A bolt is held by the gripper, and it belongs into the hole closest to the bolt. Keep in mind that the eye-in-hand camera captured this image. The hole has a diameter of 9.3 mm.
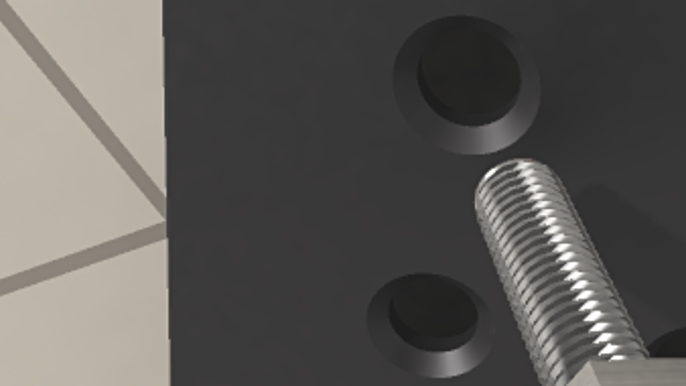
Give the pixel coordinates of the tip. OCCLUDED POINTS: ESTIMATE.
[517, 196]
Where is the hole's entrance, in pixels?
[466, 87]
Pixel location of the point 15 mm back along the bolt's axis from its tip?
[561, 294]
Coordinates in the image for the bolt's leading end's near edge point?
[526, 157]
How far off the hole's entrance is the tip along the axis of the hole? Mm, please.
6 mm
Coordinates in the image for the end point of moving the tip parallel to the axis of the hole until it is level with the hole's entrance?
[523, 163]
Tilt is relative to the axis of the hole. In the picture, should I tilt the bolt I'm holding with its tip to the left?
No
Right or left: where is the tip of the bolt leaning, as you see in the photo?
left
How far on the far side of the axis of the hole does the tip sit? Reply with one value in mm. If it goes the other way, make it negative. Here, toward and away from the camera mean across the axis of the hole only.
6
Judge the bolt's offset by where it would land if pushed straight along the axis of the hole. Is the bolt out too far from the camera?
Yes
